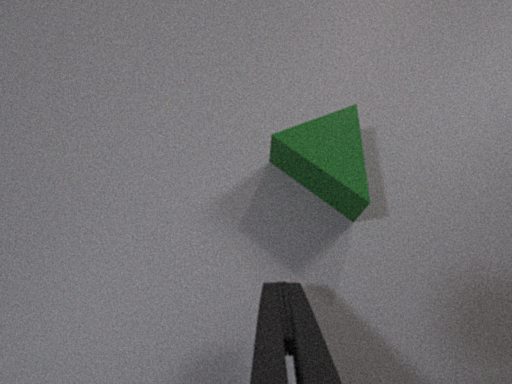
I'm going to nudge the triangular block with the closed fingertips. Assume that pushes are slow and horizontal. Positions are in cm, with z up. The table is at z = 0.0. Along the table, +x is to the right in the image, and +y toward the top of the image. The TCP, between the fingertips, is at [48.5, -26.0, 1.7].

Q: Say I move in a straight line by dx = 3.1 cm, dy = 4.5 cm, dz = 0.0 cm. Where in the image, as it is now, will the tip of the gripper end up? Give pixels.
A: [349, 181]

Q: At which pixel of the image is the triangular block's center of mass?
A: [326, 158]

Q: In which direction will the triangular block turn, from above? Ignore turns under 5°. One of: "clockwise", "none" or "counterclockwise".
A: counterclockwise

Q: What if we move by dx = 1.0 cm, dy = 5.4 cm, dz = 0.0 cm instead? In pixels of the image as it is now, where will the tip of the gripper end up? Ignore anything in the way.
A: [298, 164]

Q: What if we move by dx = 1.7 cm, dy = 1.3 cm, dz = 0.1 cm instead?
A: [322, 254]

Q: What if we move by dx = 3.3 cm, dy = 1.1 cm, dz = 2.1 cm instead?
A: [385, 245]
